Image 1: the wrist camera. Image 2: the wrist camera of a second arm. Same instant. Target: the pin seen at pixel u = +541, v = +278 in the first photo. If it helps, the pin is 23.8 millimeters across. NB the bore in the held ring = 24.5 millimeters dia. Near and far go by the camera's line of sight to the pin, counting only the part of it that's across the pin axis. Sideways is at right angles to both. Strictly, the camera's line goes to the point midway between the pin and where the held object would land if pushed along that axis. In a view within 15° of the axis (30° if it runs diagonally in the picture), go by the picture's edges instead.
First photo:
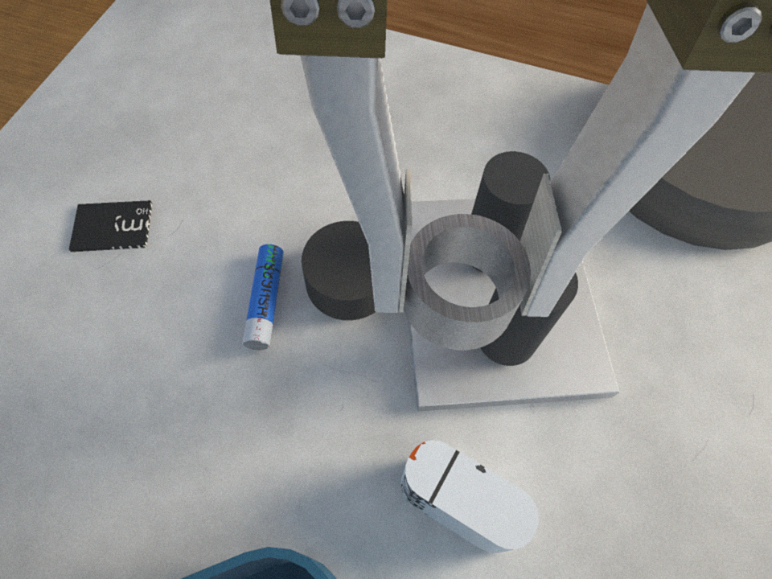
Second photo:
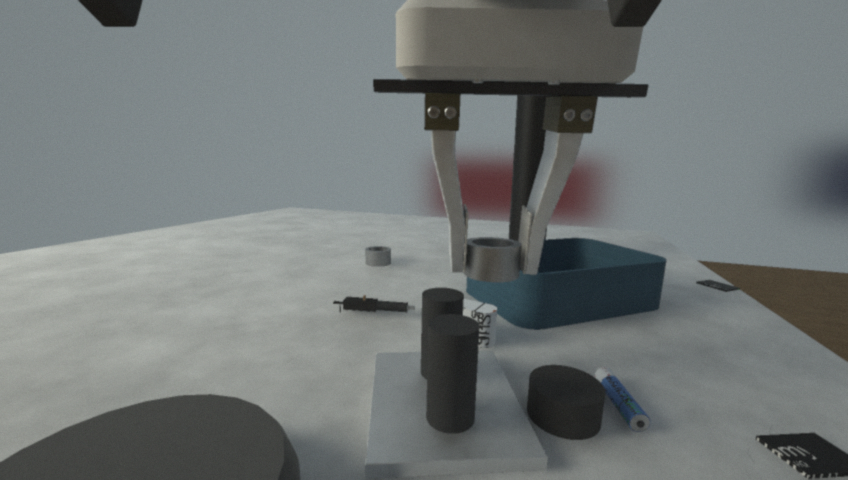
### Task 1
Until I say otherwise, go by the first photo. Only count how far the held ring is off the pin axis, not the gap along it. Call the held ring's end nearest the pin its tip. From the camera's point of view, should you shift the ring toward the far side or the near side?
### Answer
The far side
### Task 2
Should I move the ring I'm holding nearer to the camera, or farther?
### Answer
I should move it farther.
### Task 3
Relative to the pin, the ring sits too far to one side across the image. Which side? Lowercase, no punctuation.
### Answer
left
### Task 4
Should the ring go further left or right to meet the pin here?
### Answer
right
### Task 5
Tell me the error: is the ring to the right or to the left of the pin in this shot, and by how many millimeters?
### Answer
To the left, 20.3 millimeters
